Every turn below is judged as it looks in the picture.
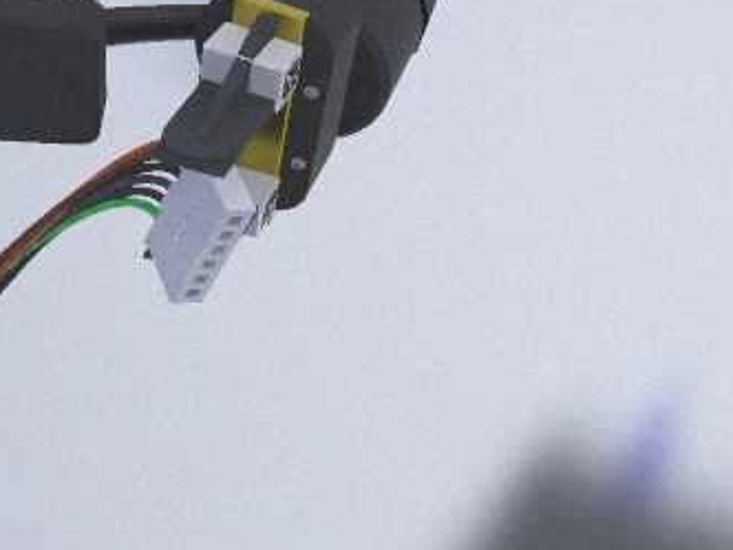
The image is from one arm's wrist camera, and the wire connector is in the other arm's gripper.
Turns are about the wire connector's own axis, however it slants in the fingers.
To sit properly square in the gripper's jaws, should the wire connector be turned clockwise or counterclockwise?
Counterclockwise
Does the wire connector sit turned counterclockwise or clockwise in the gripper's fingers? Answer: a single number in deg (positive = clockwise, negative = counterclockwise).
16.7
